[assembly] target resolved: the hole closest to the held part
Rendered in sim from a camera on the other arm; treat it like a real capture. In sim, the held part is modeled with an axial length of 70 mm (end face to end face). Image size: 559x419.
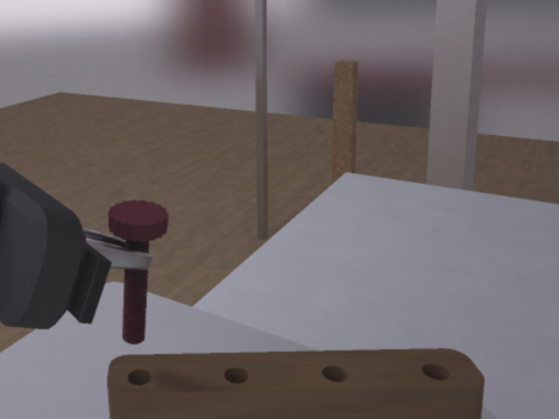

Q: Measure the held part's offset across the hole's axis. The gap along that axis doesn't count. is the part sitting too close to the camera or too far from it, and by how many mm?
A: too far from the camera, 7.9 mm

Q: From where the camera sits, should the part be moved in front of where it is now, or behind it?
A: in front

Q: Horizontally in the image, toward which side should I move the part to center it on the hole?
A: The right.

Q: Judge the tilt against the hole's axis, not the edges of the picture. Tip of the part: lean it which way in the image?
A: Right

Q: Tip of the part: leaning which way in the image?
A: Left

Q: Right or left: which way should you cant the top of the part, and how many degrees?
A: Left, 5 degrees

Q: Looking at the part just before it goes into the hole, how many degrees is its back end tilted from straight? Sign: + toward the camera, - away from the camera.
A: +3°

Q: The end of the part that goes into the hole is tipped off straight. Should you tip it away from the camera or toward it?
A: toward
